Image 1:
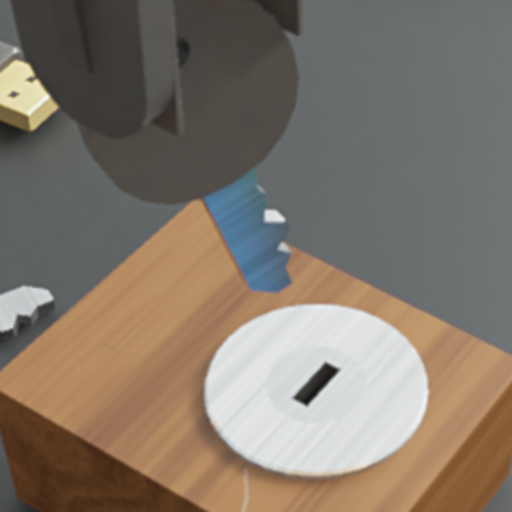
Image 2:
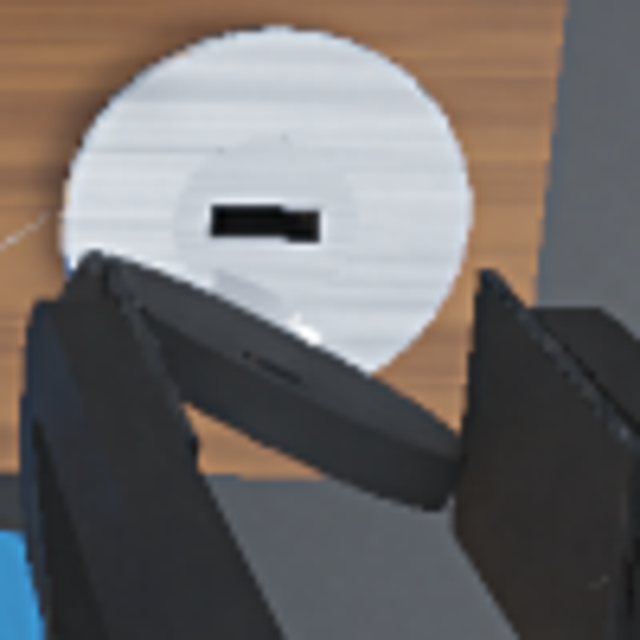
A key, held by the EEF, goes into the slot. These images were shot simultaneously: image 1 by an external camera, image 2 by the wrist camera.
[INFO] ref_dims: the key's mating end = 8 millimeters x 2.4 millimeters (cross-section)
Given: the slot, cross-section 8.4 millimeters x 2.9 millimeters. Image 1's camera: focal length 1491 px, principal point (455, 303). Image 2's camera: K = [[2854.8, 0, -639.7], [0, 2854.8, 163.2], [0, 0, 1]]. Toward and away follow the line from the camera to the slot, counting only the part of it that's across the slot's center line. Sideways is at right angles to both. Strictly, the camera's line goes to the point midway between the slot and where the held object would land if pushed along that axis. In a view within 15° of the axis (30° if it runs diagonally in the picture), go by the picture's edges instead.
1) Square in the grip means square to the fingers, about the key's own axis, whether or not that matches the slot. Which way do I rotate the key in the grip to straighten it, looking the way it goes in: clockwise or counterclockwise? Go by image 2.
counterclockwise
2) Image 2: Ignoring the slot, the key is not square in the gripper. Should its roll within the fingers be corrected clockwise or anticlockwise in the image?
Anticlockwise
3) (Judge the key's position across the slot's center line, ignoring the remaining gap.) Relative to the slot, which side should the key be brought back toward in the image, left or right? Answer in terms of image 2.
Right
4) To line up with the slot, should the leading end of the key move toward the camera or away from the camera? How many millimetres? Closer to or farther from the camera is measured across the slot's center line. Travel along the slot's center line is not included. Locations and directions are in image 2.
4.3 mm away
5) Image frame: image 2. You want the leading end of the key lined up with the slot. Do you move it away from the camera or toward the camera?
away
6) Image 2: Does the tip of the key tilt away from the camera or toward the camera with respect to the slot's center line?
away
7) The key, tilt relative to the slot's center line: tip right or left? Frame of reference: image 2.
right
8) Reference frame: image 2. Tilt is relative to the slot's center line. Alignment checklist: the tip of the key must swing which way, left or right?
left
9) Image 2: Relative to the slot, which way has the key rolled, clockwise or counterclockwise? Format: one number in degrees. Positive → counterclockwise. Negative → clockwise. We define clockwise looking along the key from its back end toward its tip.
-24
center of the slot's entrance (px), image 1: (316, 384)
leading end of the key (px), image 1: (280, 282)
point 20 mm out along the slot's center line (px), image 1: (315, 285)
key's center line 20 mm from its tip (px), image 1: (227, 174)
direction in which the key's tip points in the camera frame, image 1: [0.22, 0.62, 0.75]
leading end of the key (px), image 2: (259, 304)
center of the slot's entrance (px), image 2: (264, 223)
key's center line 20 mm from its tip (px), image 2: (260, 345)
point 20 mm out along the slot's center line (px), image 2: (321, 311)
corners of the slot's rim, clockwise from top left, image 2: (210, 205), (321, 206), (318, 241), (208, 240)
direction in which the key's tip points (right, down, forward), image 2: [0.30, -0.08, 0.95]
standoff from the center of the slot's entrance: 23.7 mm
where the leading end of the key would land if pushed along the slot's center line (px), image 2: (199, 200)
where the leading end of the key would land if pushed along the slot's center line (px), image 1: (284, 401)
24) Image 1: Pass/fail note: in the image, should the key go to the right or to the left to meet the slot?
To the right
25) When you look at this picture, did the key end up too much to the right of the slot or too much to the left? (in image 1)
left
